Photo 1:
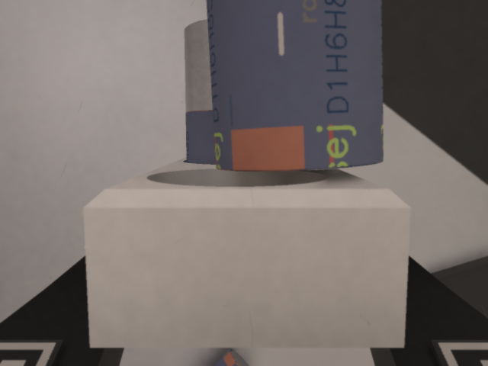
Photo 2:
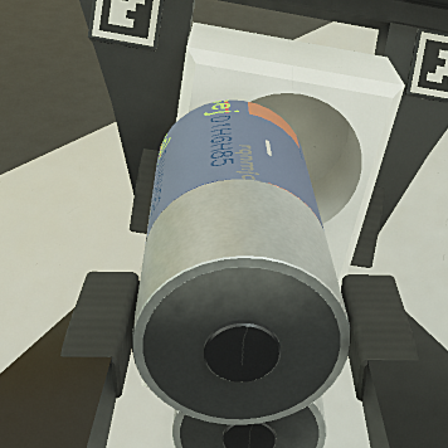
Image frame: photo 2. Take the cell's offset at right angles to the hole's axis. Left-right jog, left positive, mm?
-12.2 mm
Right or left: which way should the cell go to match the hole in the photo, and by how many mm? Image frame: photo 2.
Right, 12.2 mm
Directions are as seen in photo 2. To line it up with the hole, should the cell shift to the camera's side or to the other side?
the other side
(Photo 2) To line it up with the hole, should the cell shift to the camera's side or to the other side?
the other side
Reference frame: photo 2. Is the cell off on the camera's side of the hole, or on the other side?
the camera's side
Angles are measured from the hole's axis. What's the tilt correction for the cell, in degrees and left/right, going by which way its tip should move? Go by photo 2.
3° right
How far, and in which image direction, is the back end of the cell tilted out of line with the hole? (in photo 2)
3° to the right
